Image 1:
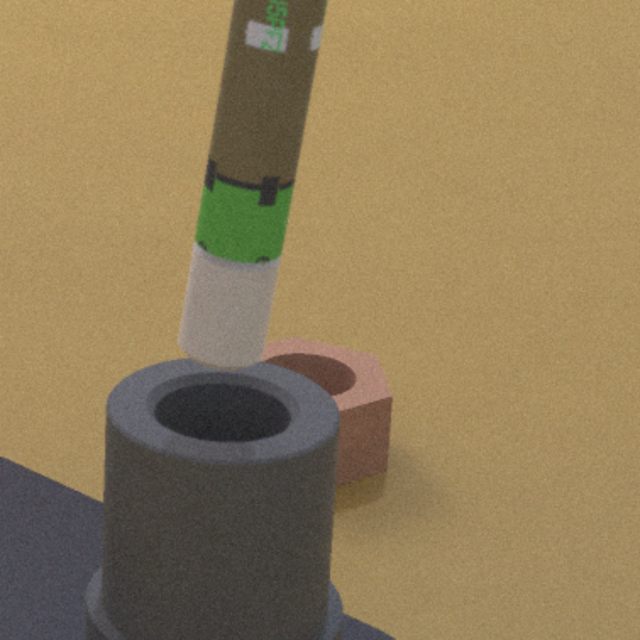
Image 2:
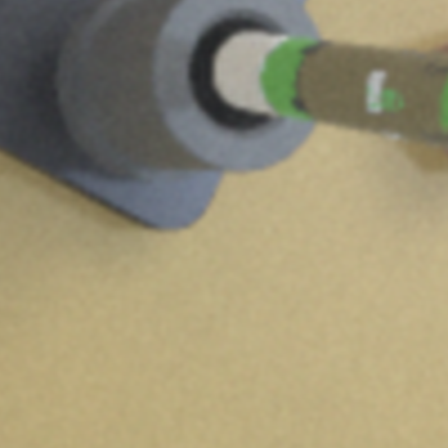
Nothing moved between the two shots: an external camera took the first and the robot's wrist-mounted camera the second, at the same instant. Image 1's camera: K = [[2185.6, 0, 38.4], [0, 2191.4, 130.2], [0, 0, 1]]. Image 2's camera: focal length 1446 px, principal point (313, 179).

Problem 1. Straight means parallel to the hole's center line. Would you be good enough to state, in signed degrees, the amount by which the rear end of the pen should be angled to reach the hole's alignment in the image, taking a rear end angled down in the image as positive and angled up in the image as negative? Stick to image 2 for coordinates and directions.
-7°
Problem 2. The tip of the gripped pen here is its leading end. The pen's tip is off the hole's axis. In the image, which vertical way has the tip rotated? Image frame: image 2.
Up
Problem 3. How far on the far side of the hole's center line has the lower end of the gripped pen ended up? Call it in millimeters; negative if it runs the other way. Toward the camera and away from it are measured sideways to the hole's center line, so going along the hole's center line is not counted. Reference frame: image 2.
-4.4
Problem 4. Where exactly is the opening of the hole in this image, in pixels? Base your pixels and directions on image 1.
(222, 406)
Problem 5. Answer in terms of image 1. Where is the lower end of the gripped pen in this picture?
(219, 354)
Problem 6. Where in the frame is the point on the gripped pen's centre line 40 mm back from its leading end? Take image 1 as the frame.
(272, 47)
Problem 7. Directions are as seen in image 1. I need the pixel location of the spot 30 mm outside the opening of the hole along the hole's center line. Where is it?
(233, 184)
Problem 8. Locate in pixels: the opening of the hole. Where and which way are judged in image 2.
(244, 73)
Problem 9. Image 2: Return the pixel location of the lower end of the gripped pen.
(245, 70)
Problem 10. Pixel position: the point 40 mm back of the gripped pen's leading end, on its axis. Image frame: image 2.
(398, 93)
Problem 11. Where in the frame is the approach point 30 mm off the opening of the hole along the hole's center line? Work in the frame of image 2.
(346, 64)
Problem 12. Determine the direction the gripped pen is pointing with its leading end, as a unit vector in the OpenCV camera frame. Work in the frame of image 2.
[-0.50, -0.13, 0.86]
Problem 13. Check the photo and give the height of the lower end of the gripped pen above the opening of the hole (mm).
9.3 mm
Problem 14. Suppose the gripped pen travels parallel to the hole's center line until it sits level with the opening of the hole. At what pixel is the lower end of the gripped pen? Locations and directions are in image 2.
(216, 72)
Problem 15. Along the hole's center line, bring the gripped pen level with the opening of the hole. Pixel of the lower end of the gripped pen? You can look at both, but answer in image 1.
(216, 421)
